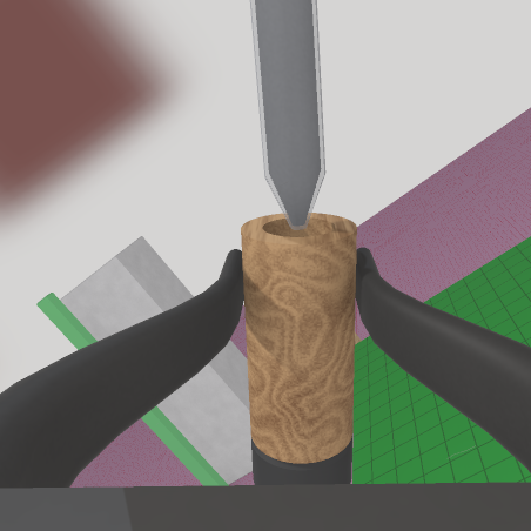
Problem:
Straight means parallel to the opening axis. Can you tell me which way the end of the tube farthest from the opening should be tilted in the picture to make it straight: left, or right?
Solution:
Right
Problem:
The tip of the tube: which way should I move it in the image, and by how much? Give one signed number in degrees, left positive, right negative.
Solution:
3°
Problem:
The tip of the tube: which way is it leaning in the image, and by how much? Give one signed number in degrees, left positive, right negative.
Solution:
-3°
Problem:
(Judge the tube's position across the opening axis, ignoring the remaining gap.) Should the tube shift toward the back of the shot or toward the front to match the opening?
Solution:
Toward the back
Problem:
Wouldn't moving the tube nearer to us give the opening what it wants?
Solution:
No
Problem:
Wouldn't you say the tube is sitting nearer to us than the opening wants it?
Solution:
Yes
